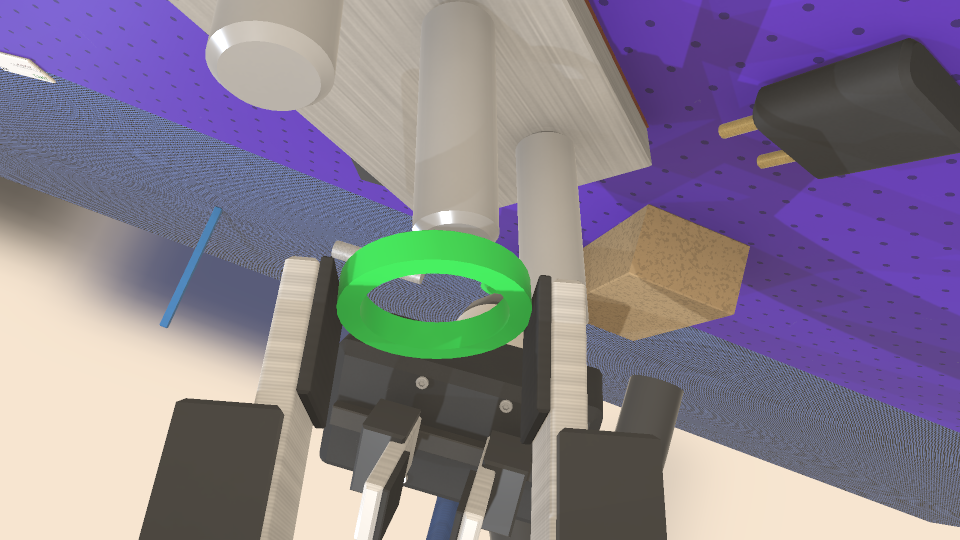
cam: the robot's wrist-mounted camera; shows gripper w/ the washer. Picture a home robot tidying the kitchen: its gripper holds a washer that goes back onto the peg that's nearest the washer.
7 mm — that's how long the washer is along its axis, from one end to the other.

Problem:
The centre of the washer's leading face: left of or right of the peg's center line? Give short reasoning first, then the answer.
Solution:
Leading end at (435, 286), peg at (455, 241)
Gap along the axis ≈ 11.1 mm
Pushed straight on, it lands at (437, 237)
Its miss has a component of 18.7 px left
Scale that way ≈ 4.84 px/mm
Offset = 18.7 / 4.84 = 3.9 mm
Answer: left
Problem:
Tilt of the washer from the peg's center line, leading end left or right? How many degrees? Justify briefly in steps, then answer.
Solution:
Leading end at (435, 286)
10 mm back along its center line: (434, 330)
If it were straight, that would be at (434, 333)
The difference has a component of 0.3 px right
At about 5.23 px/mm, that's 0.3 / 5.23 = 0.1 mm
Its back end leans asin(0.1 / 10) = 1° that way, so its leading end points left
Answer: 1° left
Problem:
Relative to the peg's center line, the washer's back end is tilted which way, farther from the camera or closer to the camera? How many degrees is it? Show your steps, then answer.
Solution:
If it were straight, the washer would be seen about 65° from end-on
It's seen about 57° from end-on
Its back end leans 65 - 57 = 8° closer to the camera, so its leading end points farther from the camera
Answer: 8° closer
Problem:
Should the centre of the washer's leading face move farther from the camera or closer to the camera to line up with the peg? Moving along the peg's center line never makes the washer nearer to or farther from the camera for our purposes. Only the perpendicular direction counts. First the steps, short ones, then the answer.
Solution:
Leading end at (435, 286), peg at (455, 241)
Gap along the axis ≈ 11.1 mm
Pushed straight on, it lands at (437, 237)
Its miss has a component of 3.3 px closer to the camera
Scale that way ≈ 2.35 px/mm
Offset = 3.3 / 2.35 = 1.4 mm
Answer: farther
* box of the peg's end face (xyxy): [420, 223, 490, 257]
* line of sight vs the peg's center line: 61°
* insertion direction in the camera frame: [-0.01, -0.89, 0.45]
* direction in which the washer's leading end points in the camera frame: [-0.02, -0.83, 0.56]
